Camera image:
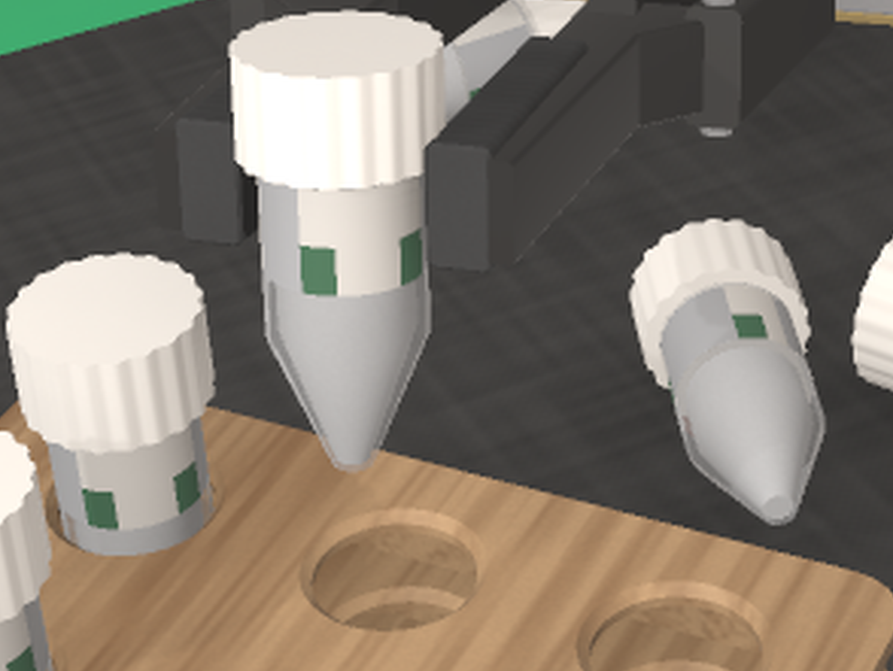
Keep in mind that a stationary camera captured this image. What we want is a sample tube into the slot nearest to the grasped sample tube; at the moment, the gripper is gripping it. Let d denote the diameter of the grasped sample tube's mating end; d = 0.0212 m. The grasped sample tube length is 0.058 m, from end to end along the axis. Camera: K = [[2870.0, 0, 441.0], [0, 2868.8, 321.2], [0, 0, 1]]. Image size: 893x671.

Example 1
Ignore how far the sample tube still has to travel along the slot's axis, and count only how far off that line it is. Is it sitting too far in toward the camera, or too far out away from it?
Too far out away from it

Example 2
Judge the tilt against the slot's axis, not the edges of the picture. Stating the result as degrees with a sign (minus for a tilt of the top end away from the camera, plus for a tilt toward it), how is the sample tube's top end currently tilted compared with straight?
-11°

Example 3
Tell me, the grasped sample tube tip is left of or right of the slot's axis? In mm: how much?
left, 3.9 mm

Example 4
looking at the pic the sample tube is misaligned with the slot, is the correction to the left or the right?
to the right

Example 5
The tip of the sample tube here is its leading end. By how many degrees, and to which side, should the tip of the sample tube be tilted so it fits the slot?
3° to the right
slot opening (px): (393, 568)
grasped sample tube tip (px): (353, 462)
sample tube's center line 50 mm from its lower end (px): (338, 103)
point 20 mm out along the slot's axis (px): (381, 450)
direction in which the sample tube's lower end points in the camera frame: [0.02, 0.91, 0.41]
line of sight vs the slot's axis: 50°
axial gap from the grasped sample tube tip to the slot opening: 16.7 mm
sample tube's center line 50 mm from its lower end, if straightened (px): (318, 138)
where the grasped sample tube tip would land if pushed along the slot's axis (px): (363, 560)
